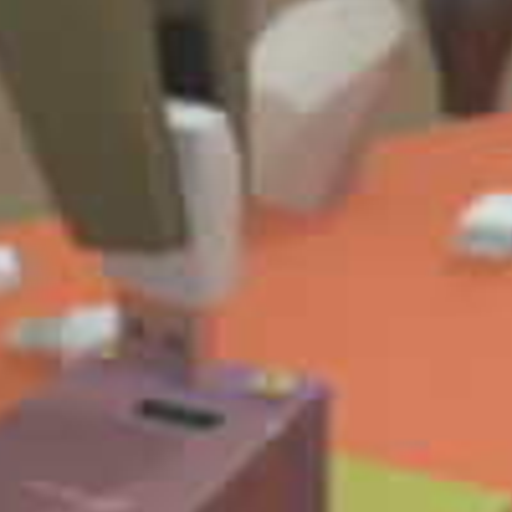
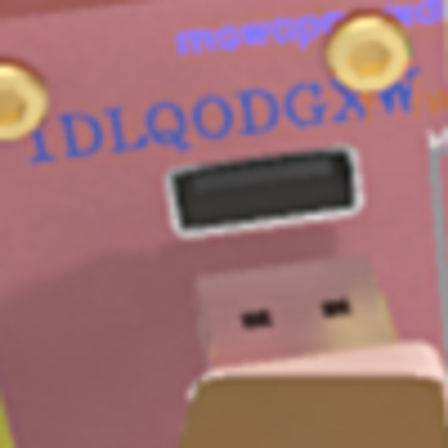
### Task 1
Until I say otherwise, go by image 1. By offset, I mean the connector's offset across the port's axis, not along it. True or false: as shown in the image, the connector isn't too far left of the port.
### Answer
False

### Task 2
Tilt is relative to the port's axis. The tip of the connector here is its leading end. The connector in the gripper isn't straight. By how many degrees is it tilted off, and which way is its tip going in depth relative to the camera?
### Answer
3°, tip away from the camera

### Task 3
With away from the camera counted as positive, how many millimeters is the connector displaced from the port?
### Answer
-2.5 mm

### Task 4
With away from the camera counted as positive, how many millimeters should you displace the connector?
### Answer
2.5 mm

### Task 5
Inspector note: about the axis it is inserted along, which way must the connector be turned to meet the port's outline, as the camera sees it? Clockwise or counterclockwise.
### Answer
counterclockwise

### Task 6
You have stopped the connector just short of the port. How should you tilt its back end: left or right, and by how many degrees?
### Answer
Left, 4°

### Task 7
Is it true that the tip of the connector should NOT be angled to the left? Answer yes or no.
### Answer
yes

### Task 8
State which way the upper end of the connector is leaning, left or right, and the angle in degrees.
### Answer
Right, 4 degrees
